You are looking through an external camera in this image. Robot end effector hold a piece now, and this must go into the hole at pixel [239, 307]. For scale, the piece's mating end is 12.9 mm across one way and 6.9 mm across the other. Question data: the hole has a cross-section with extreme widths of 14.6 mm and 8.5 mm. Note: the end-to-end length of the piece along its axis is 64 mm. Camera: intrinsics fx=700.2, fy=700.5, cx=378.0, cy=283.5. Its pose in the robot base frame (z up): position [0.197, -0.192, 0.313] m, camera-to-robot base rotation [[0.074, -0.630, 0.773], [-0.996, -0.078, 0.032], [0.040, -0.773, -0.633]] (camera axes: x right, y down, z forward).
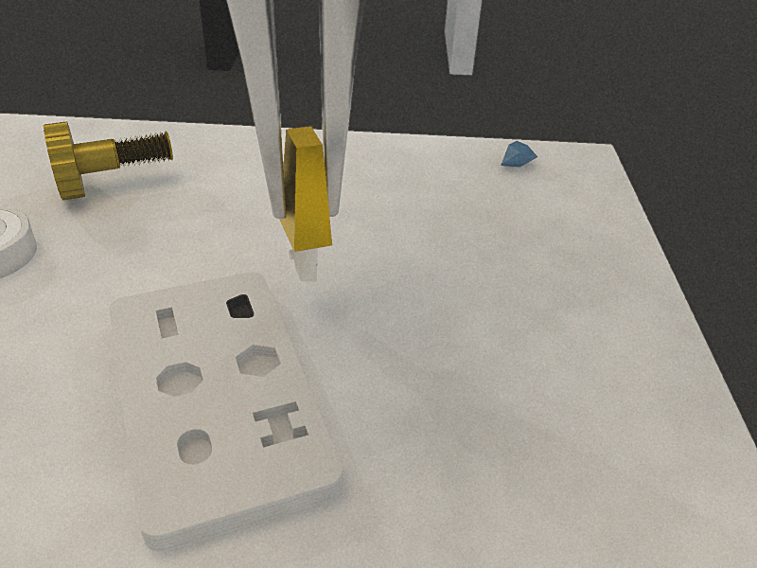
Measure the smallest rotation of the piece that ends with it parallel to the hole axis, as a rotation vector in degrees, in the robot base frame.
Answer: [-1, 0, 0]
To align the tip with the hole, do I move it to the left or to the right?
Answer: left
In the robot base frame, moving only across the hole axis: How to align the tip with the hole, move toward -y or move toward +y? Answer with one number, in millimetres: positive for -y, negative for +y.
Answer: -25
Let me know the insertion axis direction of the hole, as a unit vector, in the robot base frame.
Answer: [0.00, 0.00, -1.00]
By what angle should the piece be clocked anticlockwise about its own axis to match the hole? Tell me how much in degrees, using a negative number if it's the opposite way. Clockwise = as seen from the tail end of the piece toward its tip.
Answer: 0.8
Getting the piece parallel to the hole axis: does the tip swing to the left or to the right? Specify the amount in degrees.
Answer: 0.9 degrees right
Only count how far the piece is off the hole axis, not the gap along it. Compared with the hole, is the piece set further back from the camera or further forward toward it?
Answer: Further back
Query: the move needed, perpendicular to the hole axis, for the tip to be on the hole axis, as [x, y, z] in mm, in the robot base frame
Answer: [-15.2, 25.4, 0.0]
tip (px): [305, 273]
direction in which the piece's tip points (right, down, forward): [-0.06, 0.78, 0.63]
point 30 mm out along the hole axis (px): [232, 248]
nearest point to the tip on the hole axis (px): [237, 292]
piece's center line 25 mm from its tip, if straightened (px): [304, 224]
